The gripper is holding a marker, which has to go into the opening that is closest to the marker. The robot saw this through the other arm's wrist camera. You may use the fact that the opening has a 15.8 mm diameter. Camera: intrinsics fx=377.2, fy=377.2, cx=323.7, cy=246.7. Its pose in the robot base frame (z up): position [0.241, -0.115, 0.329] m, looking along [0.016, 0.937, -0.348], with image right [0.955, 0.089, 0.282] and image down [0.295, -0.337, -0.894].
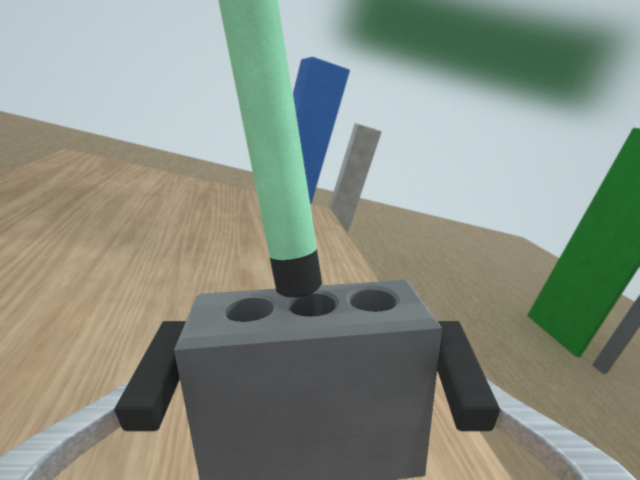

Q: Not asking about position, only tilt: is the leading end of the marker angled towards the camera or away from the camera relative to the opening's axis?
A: towards
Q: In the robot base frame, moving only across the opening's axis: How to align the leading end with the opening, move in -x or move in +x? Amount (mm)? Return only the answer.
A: +x, 3.4 mm
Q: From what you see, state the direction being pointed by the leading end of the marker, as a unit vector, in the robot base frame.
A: [0.42, -0.01, -0.91]
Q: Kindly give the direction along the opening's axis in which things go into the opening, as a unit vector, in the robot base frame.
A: [0.30, 0.03, -0.95]
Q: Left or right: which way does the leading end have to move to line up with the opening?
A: right
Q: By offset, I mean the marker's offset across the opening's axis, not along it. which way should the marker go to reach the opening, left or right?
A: right
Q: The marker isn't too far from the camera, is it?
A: No, it isn't.
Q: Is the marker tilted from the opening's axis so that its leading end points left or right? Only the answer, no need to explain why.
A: right
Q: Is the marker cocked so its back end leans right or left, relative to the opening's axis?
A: left
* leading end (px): (299, 288)
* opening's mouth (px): (312, 302)
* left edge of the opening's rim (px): (288, 303)
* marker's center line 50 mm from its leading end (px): (270, 125)
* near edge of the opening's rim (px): (312, 314)
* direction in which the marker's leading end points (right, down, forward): [0.14, 0.94, 0.31]
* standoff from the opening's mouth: 6.0 mm
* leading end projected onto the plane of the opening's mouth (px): (300, 305)
